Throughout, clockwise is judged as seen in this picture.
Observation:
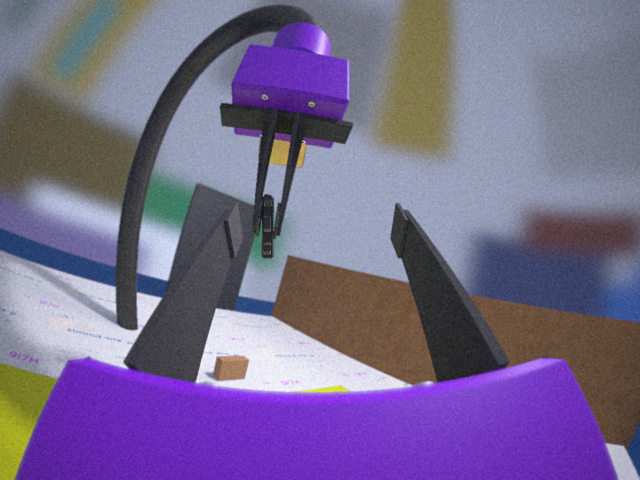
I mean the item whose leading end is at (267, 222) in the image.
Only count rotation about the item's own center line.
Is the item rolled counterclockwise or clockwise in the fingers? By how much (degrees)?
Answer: counterclockwise, 7.4°
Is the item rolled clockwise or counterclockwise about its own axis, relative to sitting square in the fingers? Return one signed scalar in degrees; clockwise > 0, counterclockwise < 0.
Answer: -7.4
